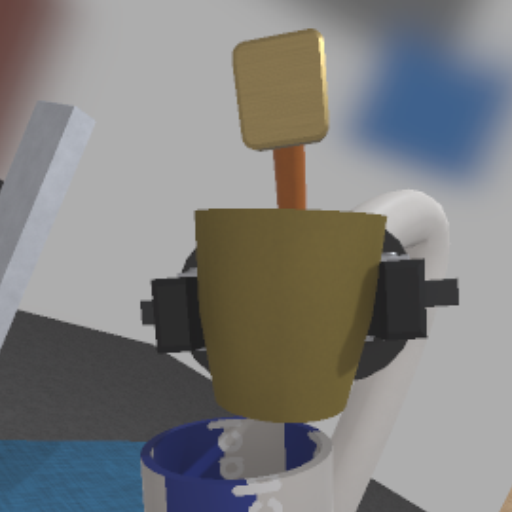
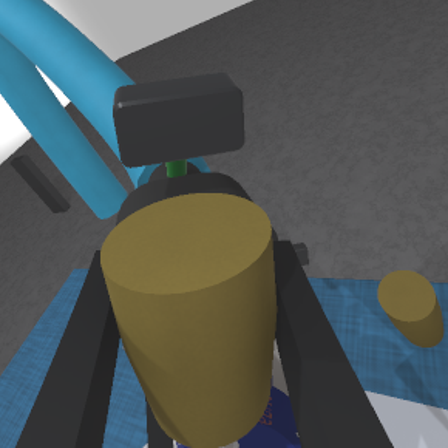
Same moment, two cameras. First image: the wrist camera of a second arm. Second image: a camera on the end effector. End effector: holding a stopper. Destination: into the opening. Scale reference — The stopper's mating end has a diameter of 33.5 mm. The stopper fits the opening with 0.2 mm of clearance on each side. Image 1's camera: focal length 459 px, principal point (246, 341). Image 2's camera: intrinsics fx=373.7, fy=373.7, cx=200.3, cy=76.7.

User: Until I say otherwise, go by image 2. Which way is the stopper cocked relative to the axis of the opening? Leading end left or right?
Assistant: right

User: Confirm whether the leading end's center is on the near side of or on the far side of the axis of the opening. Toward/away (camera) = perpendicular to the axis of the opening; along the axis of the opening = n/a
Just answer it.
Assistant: near side

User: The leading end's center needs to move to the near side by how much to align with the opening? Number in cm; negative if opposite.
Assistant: -0.49

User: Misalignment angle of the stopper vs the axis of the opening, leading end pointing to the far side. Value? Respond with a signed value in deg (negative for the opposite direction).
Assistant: -5

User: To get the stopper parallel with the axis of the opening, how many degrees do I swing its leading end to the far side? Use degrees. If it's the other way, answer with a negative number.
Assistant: 5

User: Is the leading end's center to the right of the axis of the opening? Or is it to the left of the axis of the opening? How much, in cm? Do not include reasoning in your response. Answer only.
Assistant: left, 0.85 cm
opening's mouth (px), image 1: (236, 443)
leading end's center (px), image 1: (279, 397)
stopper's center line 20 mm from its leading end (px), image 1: (284, 300)
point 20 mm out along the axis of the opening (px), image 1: (232, 344)
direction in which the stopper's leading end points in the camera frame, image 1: [-0.03, 0.97, 0.22]
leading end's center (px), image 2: (210, 381)
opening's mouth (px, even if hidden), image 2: (247, 386)
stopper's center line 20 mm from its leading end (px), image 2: (197, 301)
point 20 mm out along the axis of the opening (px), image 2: (244, 318)
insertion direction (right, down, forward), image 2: [0.06, 0.97, 0.23]
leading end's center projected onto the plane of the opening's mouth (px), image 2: (212, 410)
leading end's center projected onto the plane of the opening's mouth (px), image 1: (281, 436)

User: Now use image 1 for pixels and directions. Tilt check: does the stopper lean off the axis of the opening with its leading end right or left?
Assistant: left

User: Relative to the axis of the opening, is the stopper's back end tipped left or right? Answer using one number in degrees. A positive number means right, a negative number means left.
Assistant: 4
